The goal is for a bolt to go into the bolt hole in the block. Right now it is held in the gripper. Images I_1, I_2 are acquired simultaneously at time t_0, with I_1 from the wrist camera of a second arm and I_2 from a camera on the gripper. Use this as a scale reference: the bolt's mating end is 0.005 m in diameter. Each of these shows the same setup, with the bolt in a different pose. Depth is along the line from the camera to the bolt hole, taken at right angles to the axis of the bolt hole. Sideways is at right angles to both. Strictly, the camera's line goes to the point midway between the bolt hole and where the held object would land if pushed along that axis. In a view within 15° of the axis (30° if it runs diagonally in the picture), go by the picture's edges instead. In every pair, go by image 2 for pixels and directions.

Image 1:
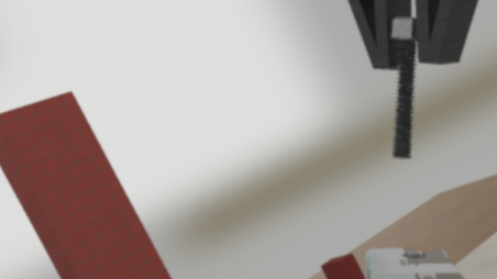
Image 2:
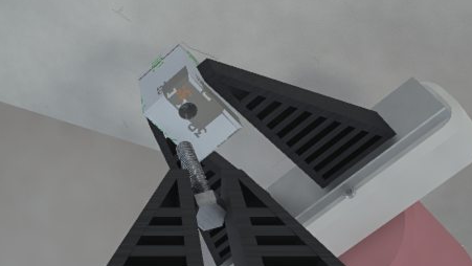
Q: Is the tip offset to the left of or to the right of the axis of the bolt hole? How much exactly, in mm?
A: left, 3.9 mm
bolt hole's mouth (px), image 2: (188, 111)
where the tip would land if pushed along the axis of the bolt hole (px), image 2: (175, 111)

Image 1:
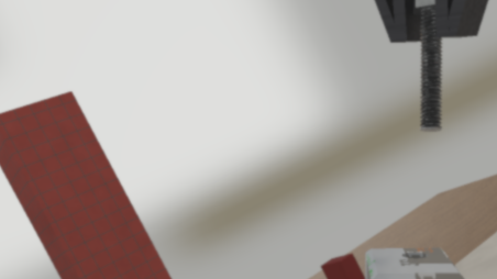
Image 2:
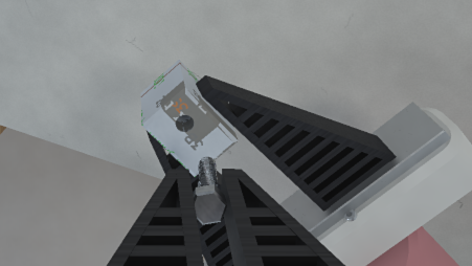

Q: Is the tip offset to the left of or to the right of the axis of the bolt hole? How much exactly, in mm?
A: right, 4.1 mm
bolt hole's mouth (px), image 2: (184, 123)
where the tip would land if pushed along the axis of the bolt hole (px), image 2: (197, 123)

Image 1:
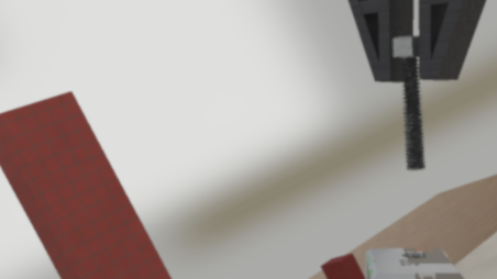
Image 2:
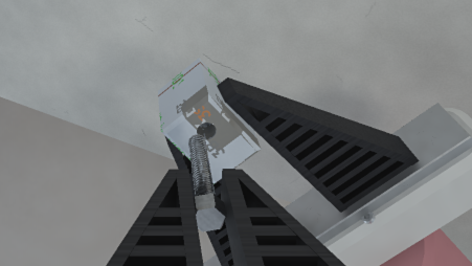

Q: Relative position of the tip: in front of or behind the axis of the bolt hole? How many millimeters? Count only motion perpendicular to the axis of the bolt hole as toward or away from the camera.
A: in front, 8.4 mm

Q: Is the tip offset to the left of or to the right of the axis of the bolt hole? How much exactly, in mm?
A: left, 3.4 mm
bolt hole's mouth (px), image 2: (206, 131)
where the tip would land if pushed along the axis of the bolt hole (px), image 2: (191, 109)

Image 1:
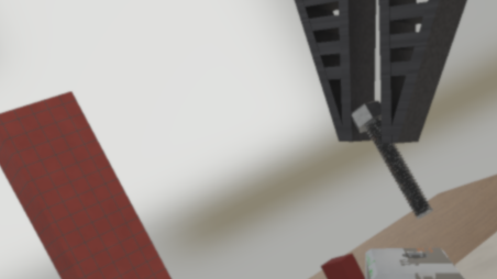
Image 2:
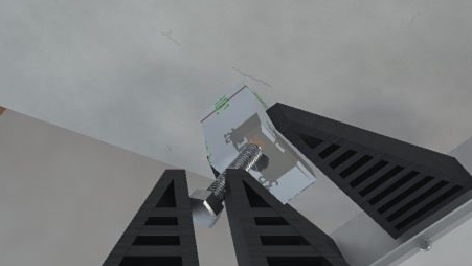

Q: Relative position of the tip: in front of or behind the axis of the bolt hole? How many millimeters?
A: in front, 9.6 mm

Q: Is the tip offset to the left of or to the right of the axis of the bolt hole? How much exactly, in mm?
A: left, 0.1 mm
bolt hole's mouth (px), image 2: (259, 162)
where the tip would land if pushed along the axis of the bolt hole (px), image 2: (249, 135)

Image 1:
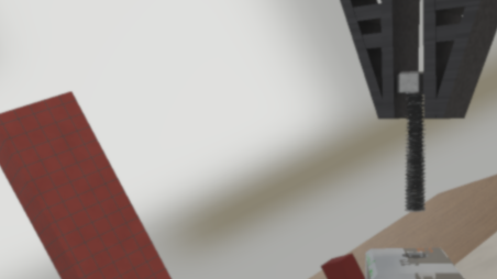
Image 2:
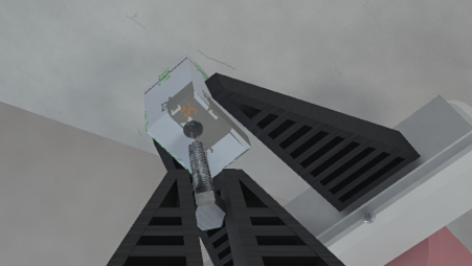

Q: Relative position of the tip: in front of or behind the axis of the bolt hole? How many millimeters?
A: 0.0 mm

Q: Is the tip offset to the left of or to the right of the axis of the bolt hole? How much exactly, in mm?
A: 0.0 mm
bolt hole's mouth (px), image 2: (193, 129)
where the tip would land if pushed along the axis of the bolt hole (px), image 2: (193, 129)

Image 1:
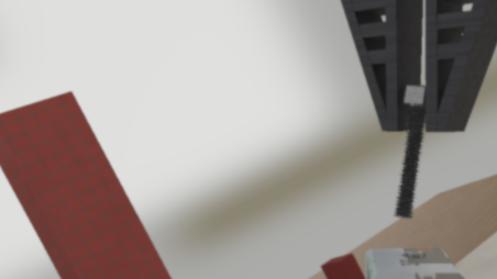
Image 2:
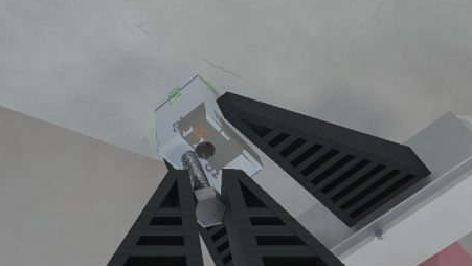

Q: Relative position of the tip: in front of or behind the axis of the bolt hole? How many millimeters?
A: in front, 3.4 mm

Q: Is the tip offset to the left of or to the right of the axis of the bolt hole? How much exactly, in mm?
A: left, 4.8 mm
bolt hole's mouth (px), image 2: (205, 150)
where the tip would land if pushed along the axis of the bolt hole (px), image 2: (187, 143)
